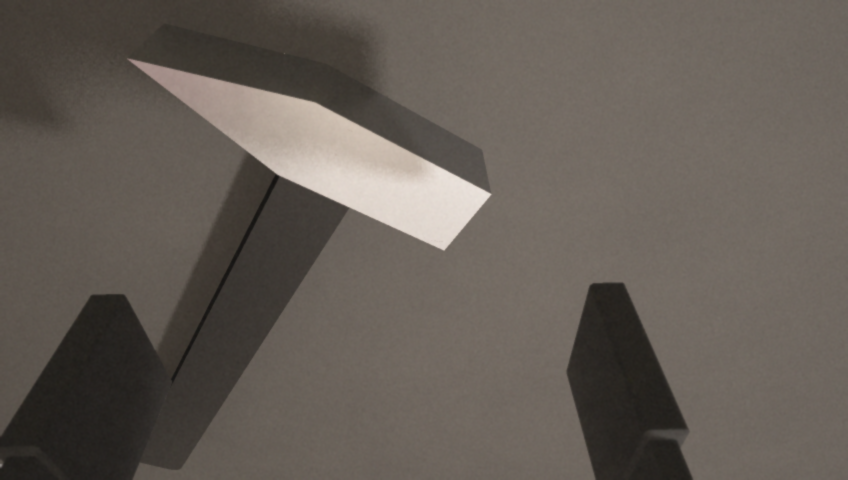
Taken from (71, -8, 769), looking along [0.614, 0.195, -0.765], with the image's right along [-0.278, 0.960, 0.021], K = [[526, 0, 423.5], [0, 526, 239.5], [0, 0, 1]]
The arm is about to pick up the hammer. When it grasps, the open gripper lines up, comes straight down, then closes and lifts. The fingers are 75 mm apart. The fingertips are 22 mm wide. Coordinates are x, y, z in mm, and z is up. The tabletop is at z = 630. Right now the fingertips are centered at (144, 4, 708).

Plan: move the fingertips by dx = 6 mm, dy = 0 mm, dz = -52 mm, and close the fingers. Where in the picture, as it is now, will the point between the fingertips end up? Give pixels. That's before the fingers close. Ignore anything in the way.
(372, 190)

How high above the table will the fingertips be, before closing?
26 mm

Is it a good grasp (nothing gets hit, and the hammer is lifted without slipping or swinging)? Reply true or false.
false

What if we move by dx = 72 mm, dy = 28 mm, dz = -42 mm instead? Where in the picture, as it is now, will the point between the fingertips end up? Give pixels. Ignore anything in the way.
(410, 387)

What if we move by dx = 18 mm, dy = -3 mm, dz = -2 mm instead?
(331, 378)

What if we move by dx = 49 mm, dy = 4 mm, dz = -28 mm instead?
(348, 369)

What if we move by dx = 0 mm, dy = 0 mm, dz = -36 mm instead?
(375, 211)

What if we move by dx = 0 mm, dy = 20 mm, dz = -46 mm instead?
(454, 204)

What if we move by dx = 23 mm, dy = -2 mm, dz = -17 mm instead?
(338, 338)

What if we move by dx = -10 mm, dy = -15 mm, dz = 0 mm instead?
(283, 279)
